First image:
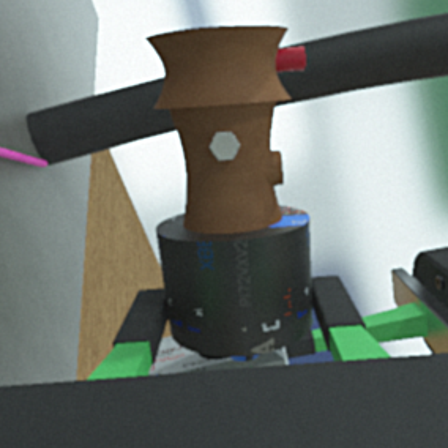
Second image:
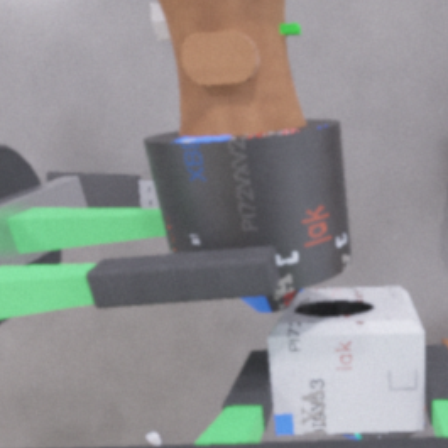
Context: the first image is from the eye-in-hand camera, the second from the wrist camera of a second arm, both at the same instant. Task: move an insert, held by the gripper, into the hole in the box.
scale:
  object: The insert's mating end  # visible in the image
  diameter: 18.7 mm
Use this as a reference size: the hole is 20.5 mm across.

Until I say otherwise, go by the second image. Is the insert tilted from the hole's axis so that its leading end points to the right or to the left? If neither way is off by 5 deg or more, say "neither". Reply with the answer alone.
neither
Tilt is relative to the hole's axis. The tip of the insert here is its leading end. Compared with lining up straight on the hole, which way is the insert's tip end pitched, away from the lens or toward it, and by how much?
Away from the lens, 9°
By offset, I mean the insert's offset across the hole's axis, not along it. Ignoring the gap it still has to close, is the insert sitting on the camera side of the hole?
Yes
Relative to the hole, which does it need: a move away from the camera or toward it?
away
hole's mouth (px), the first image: (228, 344)
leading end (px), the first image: (244, 354)
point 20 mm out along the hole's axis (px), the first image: (213, 286)
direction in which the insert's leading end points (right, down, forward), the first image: [0.07, 0.92, 0.38]
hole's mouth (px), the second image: (334, 308)
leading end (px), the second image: (272, 306)
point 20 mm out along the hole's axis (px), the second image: (331, 227)
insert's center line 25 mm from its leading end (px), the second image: (255, 201)
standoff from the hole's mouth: 2 mm
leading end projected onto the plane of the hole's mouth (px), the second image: (273, 314)
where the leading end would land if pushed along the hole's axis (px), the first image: (245, 360)
